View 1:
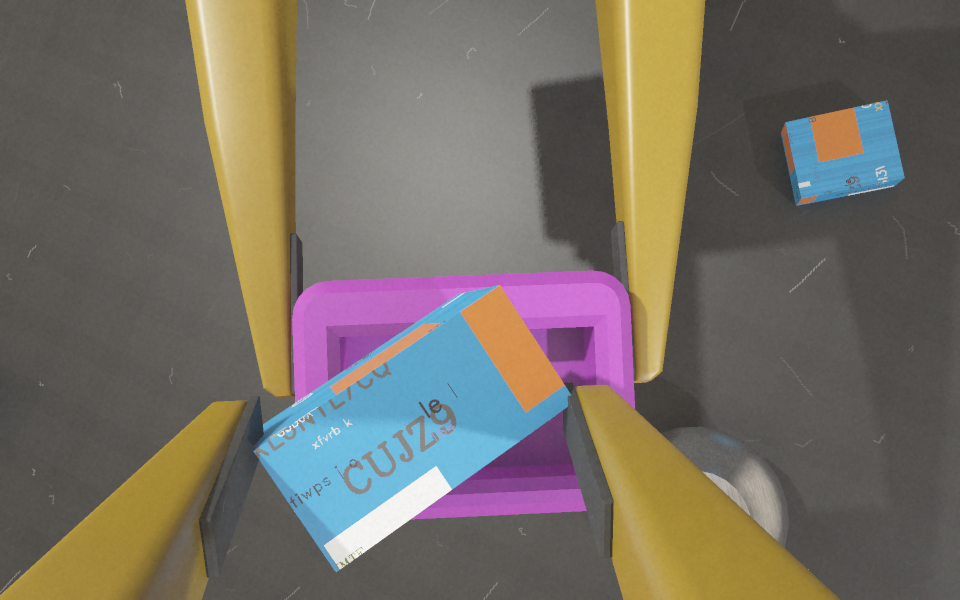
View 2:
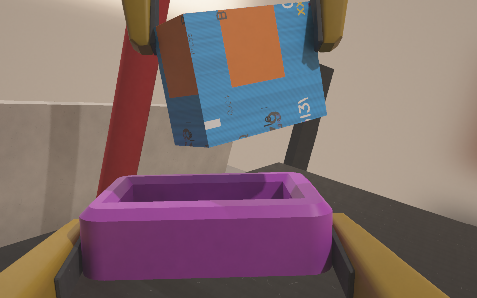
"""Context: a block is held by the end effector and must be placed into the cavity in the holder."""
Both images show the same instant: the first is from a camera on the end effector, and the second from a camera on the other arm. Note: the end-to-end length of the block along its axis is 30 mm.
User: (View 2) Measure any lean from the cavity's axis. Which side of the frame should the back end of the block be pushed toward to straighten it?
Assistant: Right
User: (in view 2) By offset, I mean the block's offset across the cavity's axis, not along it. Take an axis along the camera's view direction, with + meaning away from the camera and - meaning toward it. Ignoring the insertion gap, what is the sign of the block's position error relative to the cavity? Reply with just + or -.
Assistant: -
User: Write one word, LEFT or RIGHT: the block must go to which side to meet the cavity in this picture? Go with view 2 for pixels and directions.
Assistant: LEFT
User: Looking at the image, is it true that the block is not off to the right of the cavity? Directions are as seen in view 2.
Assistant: No
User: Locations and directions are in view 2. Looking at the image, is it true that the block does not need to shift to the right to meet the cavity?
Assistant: Yes
